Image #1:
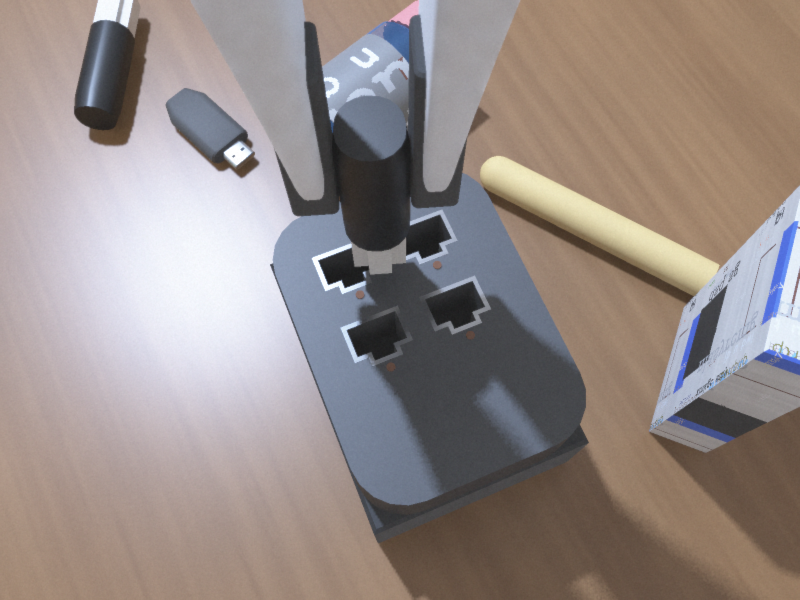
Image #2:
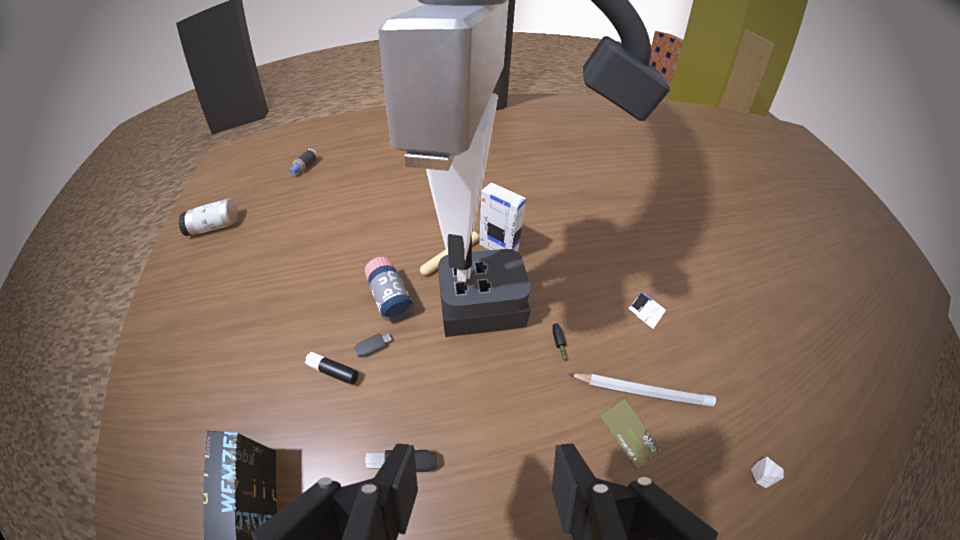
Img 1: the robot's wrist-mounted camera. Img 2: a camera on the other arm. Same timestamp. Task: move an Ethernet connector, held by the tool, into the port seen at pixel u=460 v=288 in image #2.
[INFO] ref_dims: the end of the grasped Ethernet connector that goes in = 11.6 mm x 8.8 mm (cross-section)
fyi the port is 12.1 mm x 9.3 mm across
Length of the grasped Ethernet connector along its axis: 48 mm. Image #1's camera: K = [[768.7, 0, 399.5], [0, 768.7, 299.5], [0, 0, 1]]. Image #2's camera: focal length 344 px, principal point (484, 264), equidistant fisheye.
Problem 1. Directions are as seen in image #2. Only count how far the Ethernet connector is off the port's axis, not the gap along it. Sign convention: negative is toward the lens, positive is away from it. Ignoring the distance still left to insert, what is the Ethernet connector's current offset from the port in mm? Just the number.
7.5

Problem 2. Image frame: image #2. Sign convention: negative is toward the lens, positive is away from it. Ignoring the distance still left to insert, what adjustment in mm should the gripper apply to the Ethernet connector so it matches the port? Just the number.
-7.5

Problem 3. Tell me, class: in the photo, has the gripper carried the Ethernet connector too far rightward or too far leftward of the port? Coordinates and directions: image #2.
It has carried it too far rightward.

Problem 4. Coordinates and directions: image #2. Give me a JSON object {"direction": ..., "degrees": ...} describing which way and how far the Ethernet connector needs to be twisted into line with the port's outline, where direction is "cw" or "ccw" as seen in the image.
{"direction": "ccw", "degrees": 18}
